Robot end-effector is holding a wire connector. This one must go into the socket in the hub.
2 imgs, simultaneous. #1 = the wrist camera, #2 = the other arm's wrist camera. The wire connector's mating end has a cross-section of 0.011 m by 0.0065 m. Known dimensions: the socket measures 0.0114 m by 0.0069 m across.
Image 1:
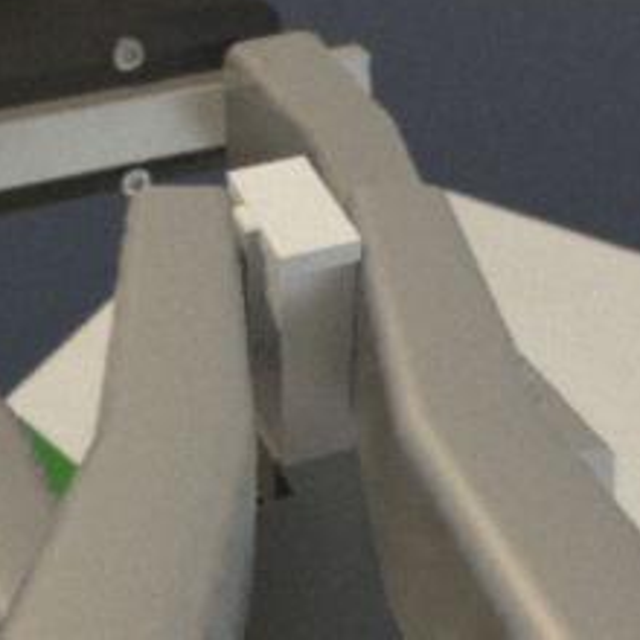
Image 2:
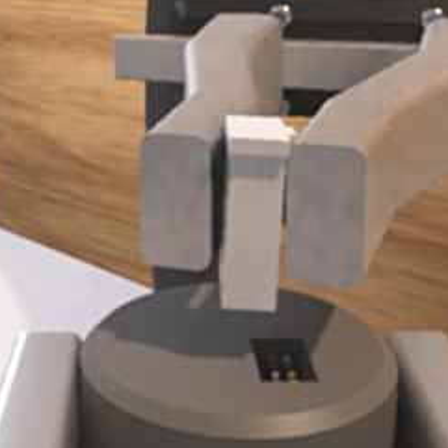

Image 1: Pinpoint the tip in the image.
(296, 414)

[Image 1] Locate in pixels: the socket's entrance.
(233, 459)

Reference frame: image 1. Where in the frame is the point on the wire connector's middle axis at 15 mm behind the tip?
(293, 271)

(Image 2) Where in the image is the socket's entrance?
(282, 358)

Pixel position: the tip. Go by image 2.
(245, 293)

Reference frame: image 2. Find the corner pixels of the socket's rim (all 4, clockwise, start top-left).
(249, 338), (302, 338), (319, 381), (260, 381)

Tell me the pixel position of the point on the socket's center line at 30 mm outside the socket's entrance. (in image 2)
(288, 122)

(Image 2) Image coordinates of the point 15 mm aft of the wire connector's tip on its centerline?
(253, 179)

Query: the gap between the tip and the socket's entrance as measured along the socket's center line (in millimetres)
6.8

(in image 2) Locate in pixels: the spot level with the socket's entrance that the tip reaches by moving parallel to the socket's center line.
(244, 344)

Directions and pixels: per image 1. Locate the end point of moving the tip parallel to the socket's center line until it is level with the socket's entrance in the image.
(294, 477)

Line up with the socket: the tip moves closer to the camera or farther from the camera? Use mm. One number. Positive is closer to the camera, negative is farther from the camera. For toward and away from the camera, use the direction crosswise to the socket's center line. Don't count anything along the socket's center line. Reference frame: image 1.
-1.8

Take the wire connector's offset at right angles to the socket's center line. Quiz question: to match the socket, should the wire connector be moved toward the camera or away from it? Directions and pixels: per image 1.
Away from it

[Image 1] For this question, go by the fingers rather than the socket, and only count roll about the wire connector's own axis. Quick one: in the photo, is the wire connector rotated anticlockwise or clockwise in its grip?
It's rotated anticlockwise in its grip.

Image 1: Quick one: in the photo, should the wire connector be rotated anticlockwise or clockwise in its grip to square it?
It should be rotated clockwise in its grip.

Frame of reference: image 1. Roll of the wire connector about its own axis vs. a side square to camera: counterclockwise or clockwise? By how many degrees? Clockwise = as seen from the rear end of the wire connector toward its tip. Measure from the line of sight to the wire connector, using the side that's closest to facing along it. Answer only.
21° counterclockwise

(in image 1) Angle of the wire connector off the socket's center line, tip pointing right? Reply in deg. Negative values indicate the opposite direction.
2

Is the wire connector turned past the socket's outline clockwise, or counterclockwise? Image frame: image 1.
clockwise

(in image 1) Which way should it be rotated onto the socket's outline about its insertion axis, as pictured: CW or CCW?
CCW

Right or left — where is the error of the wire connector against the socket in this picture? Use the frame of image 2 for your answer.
Left

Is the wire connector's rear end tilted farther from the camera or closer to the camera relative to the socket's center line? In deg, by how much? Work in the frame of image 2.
1° farther
